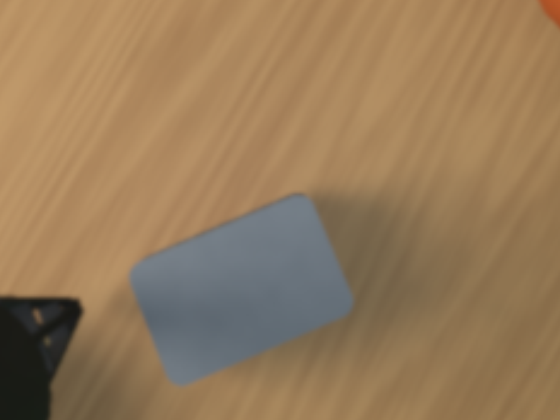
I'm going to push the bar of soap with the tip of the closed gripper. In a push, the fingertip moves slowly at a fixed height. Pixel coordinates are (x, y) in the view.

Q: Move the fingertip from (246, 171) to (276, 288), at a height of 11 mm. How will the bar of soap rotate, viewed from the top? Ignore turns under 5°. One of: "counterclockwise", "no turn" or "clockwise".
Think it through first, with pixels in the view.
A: In the view, it goes mostly down.
The center of mass is at (242, 284).
The push's line passes right of the center of mass.
Pushing down, right of the center of mass, turns it clockwise.
Answer: clockwise
